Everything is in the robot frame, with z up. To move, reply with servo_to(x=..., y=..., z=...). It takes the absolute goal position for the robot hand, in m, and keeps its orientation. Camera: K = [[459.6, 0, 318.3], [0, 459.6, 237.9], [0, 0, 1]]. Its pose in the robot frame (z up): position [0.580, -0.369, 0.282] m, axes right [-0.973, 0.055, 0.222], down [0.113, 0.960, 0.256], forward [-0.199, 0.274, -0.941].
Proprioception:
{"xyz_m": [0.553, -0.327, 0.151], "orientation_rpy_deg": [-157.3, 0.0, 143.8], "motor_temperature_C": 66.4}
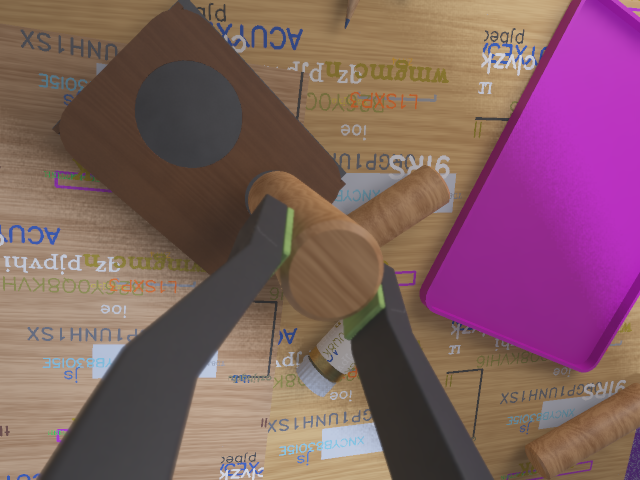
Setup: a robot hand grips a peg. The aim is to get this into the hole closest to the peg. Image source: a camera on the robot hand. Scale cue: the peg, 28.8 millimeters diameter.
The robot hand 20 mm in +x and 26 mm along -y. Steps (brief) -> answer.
Now at [0.553, -0.327, 0.151]
Move by [0.020, -0.026, 0.000]
x: 0.553 + 0.020 = 0.573
y: -0.327 - 0.026 = -0.353
z: 0.151 + 0.000 = 0.151
=> servo_to(x=0.573, y=-0.353, z=0.151)
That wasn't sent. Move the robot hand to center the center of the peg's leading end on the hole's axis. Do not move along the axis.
servo_to(x=0.554, y=-0.326, z=0.151)
